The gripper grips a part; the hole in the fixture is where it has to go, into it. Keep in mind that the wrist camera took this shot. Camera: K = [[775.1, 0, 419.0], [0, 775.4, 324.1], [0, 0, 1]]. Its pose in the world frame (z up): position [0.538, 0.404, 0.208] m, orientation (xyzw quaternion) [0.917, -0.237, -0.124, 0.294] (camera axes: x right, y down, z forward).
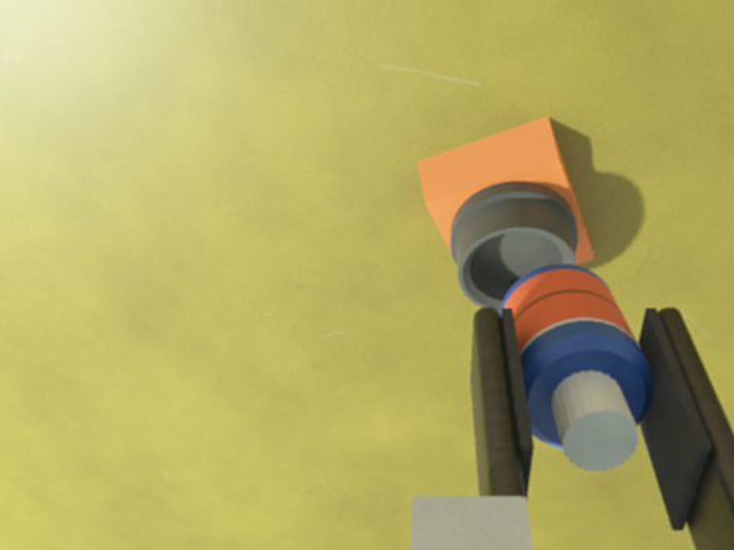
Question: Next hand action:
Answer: Swing the part's back end 4 deg left and 19 deg away from the camera, pivoting on its leading end. Shift the part 8.1 mm left and 27.6 mm away from the camera. Then guide it straight in.
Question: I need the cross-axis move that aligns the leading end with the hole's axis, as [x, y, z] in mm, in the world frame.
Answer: [-17.1, -22.7, -4.5]
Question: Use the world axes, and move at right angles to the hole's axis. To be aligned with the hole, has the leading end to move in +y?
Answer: No
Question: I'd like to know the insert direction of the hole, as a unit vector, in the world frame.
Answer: [0.02, 0.18, -0.98]
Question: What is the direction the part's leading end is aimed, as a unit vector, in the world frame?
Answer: [-0.16, -0.10, -0.98]
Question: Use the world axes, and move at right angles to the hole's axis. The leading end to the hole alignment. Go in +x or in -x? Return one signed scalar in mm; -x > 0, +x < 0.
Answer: +17.1
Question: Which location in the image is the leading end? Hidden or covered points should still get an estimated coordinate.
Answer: [555, 312]
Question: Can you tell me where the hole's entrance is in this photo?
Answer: [516, 273]
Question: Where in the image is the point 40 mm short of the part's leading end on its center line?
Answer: [592, 419]
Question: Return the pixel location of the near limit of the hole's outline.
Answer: [511, 237]
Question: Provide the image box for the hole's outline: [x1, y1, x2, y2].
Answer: [469, 236, 564, 306]
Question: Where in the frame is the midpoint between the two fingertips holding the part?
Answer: [572, 348]
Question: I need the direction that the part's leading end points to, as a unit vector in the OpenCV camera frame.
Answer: [0.00, -0.46, 0.89]
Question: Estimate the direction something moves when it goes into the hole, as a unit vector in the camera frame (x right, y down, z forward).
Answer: [0.02, -0.73, 0.69]
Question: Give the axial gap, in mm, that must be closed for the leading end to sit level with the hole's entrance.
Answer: 43.3 mm
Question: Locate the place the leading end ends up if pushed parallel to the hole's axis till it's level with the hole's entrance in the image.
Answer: [538, 190]
